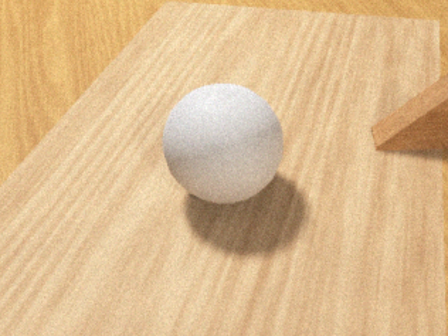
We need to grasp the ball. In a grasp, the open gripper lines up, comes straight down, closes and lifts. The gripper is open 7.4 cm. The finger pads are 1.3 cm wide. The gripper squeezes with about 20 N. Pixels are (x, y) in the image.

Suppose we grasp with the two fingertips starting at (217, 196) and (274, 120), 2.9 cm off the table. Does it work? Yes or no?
Yes
